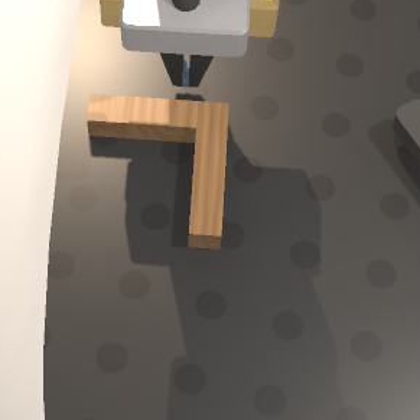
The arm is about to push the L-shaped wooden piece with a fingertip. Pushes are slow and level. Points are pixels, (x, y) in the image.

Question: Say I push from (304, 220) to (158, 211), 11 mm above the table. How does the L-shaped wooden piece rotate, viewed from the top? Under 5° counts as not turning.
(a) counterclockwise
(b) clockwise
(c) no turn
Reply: b
